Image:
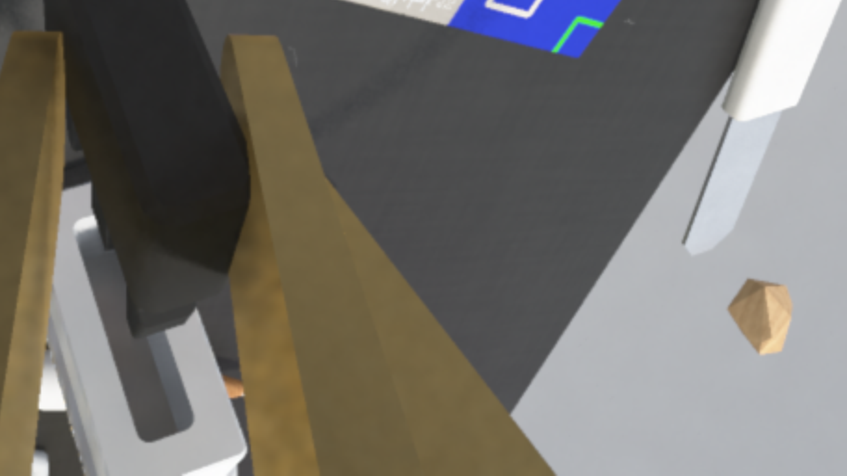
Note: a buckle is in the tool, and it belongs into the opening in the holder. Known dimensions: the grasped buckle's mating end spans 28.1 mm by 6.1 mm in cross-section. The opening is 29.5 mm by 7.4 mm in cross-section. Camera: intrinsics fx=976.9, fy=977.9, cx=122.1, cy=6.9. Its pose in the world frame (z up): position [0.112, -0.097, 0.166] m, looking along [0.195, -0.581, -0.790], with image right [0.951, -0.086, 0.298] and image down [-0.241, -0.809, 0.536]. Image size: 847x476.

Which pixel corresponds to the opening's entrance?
(130,318)

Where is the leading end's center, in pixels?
(123,222)

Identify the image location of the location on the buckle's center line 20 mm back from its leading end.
(130,141)

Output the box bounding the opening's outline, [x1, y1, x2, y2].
[70, 206, 197, 446]

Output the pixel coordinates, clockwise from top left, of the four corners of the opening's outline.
(70,222), (122,206), (197,426), (140,446)

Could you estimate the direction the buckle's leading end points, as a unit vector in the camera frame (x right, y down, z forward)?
[-0.03, 0.56, 0.83]

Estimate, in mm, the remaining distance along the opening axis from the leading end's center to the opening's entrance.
Hard to tell from nearly end-on: about 21 to 35 mm. A look from the side would settle it.

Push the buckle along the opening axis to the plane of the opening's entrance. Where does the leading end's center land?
(116,283)

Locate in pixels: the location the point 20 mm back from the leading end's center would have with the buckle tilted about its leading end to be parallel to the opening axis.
(132,148)

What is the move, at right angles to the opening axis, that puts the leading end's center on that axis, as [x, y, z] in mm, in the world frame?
[0.3, -2.0, 4.5]

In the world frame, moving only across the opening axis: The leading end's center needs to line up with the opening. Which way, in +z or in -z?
+z

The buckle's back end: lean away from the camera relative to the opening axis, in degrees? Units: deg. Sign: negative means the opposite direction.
2

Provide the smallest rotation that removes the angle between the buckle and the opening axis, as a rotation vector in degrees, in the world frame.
[2, 0, 0]

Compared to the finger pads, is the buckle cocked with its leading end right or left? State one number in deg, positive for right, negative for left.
-1

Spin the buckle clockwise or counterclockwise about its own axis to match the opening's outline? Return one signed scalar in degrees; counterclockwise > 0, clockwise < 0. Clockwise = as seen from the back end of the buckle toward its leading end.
1

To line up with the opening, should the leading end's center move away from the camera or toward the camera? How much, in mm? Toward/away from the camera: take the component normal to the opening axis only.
toward, 4.3 mm

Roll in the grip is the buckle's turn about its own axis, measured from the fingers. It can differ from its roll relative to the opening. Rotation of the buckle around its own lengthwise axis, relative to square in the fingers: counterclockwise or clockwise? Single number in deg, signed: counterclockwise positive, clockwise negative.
19

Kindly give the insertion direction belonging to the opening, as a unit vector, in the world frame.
[0.00, -0.92, -0.39]

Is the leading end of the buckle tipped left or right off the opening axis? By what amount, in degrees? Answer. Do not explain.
right, 1 deg
